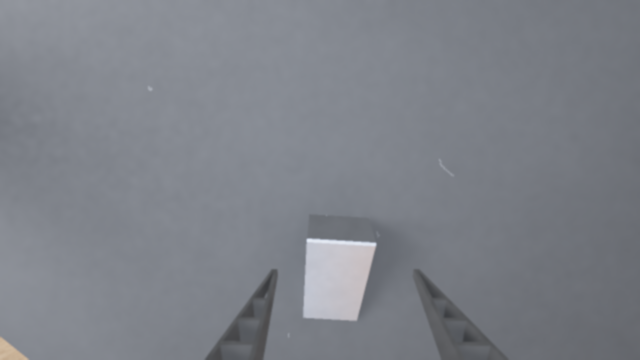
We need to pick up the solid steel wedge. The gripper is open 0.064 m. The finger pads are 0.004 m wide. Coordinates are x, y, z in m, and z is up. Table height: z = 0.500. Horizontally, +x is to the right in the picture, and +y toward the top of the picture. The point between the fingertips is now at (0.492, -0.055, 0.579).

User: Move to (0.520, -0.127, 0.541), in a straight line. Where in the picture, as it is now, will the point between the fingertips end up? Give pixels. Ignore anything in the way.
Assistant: (380, 330)

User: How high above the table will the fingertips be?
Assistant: 0.041 m

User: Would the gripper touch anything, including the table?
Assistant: No.

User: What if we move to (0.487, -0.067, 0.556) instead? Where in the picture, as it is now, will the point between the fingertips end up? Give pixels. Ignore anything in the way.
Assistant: (332, 265)

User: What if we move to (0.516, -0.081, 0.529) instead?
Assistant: (376, 259)
